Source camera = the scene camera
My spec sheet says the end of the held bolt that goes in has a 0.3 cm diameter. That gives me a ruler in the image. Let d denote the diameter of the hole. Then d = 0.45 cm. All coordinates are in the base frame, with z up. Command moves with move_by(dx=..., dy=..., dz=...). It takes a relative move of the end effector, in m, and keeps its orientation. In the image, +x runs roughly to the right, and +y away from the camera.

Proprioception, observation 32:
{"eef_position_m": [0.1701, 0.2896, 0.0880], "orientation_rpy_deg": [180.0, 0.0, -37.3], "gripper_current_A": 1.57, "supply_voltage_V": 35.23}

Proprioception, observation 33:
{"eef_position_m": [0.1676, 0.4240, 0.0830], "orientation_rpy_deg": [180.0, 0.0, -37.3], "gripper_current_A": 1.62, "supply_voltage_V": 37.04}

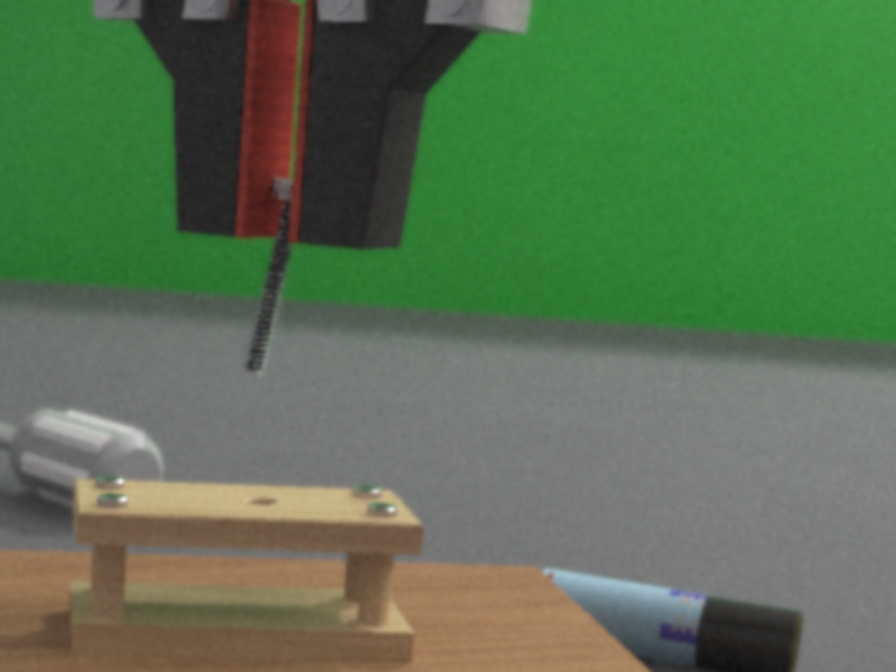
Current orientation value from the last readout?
[180.0, 0.0, -37.3]

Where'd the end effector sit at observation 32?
[0.1701, 0.2896, 0.0880]

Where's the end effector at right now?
[0.1676, 0.4240, 0.0830]
